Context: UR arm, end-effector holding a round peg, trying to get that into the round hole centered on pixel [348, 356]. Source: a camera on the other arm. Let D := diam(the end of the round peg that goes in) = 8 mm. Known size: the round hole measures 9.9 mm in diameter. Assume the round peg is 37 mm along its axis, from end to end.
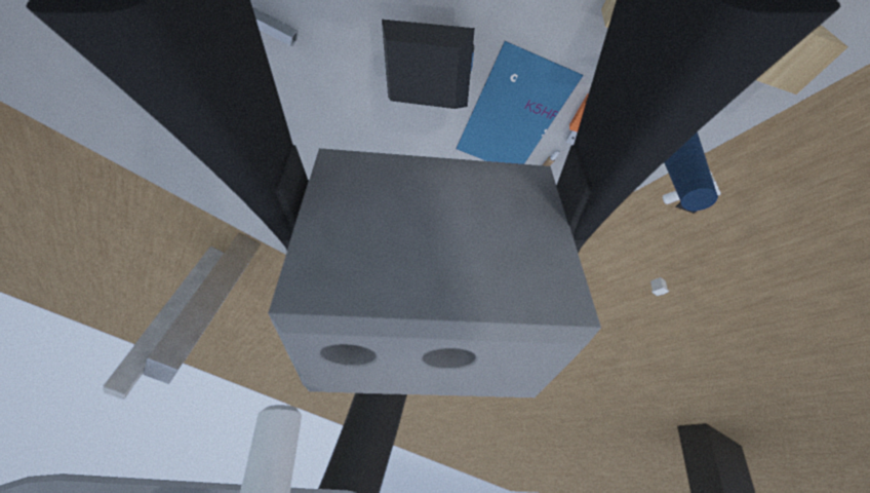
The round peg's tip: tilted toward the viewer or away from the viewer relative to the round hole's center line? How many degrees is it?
1° toward

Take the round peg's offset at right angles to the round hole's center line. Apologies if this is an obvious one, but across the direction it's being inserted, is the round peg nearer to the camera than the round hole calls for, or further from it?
further

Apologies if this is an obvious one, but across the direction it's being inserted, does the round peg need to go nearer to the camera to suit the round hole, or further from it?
nearer

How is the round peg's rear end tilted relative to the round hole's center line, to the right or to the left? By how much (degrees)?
3° right

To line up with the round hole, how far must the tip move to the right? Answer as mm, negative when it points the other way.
10.0

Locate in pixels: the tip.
(281, 408)

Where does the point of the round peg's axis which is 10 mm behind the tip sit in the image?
(269, 469)

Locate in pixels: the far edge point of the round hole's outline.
(344, 366)

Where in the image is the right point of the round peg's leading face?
(297, 409)

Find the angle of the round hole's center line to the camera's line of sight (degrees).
68

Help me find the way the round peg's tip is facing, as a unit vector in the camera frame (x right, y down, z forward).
[-0.05, -0.78, 0.62]

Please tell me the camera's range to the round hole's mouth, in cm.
7.2 cm

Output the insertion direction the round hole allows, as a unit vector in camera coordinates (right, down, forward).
[0.00, -0.77, 0.64]

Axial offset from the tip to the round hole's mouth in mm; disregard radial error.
5.7 mm

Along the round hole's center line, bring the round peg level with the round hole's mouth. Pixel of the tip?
(288, 378)

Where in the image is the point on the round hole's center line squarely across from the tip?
(343, 389)
